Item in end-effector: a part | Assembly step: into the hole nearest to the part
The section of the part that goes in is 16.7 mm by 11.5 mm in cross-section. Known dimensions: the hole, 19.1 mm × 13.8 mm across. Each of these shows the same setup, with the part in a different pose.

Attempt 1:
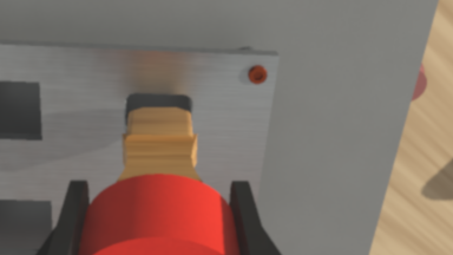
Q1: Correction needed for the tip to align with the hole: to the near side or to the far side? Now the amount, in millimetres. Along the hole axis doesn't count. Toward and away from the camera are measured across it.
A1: 2 mm to the far side
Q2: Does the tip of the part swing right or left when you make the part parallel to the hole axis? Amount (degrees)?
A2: 1° left
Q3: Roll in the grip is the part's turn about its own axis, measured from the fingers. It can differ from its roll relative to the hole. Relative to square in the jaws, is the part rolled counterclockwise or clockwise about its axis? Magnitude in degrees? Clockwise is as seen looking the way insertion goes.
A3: 0°
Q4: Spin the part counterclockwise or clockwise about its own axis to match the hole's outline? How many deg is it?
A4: 3° clockwise
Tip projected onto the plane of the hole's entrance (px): (159, 110)
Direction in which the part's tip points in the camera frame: [0.01, -0.48, 0.87]
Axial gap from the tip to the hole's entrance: 6 mm

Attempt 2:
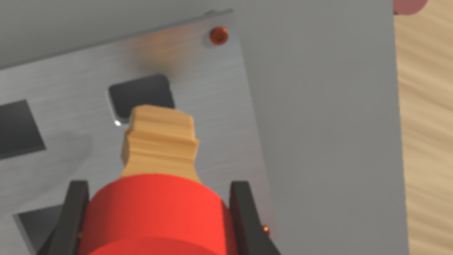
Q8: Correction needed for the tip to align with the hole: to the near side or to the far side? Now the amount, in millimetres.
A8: 2 mm to the far side
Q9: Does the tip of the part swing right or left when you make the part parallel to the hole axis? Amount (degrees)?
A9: 0°
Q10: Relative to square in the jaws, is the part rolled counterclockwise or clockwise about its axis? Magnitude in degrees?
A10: 10° clockwise
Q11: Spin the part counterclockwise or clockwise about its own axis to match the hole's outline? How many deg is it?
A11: 25° counterclockwise
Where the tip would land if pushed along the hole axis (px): (159, 95)
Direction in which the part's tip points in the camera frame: [0.01, -0.48, 0.87]
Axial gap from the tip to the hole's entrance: 15 mm

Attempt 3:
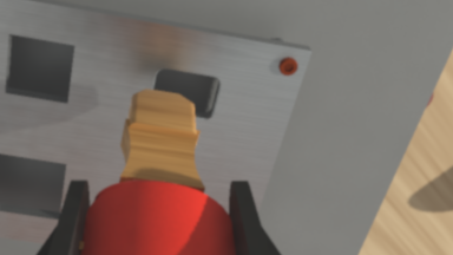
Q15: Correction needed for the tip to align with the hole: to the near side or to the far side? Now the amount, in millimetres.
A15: 4 mm to the far side
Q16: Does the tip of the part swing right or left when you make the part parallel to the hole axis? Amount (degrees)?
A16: 0°
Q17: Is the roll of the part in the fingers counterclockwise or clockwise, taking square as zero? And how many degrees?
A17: 11° clockwise
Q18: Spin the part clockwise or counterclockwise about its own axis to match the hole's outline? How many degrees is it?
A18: 1° counterclockwise
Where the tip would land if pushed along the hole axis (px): (160, 84)
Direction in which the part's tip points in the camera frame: [0.01, -0.60, 0.80]
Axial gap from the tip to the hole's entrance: 12 mm
